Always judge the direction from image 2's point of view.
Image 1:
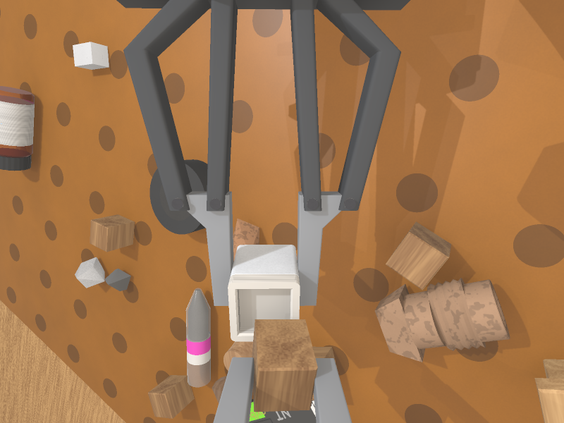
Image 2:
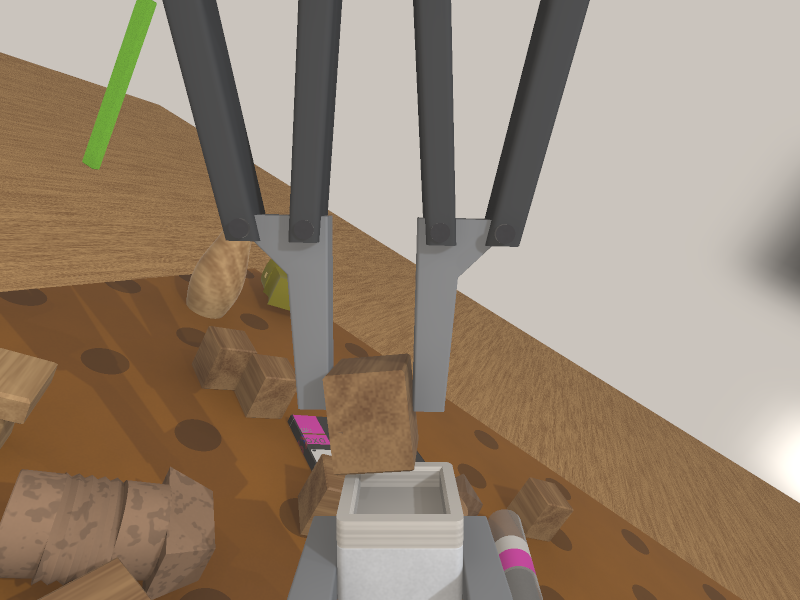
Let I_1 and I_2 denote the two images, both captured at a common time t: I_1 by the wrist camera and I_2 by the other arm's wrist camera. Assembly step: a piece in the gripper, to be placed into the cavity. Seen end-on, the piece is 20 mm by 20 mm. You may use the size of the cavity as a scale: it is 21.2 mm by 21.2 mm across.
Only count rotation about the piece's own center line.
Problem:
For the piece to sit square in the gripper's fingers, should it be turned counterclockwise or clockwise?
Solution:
counterclockwise
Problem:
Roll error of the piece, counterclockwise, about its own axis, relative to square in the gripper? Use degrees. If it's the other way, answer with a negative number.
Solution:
-5
